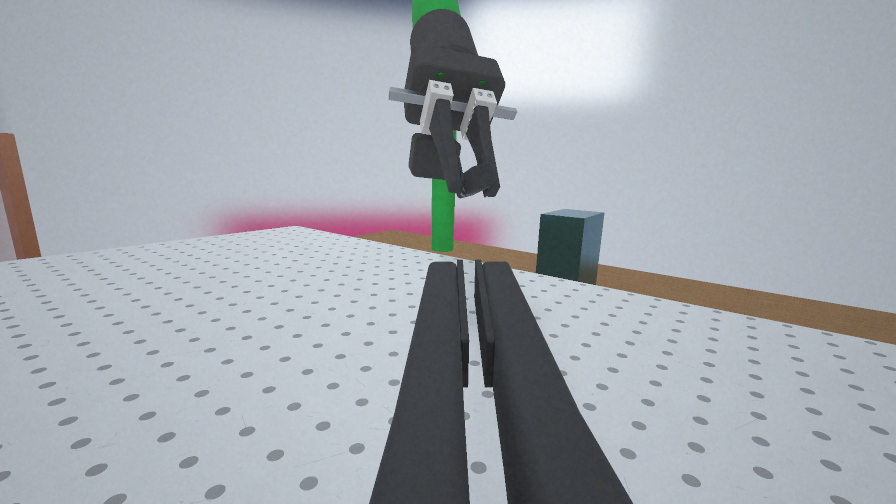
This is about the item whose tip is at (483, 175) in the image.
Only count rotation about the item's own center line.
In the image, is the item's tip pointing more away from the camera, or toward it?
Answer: toward
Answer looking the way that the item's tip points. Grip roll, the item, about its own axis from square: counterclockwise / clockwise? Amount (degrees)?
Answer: 20° clockwise
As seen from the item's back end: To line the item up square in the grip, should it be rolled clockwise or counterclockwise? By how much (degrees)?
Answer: 20° counterclockwise
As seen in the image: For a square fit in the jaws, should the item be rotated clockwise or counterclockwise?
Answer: clockwise
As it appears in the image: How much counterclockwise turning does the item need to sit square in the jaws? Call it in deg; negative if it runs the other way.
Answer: -20
